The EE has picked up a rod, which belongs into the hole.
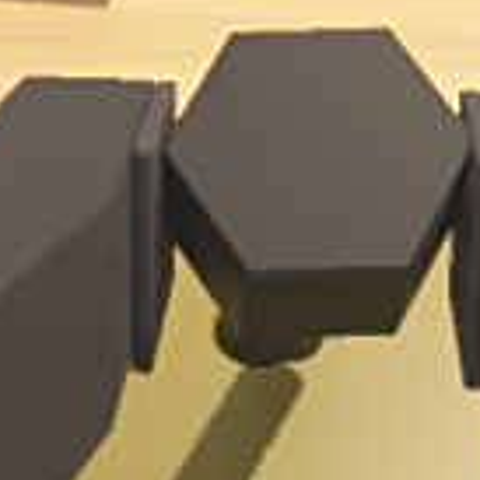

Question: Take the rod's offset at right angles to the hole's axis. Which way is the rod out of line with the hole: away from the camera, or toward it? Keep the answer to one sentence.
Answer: It is out of line toward the camera.

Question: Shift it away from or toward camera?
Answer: Away

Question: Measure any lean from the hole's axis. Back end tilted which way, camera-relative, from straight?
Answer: Toward the camera.

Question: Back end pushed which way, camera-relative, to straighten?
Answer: Away from the camera.

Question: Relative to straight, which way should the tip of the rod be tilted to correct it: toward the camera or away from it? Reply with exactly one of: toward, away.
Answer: toward

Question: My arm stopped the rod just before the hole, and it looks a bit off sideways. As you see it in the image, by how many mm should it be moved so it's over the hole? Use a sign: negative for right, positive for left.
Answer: +2.7 mm

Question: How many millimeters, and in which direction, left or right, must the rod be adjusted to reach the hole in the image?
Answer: 2.7 mm, left
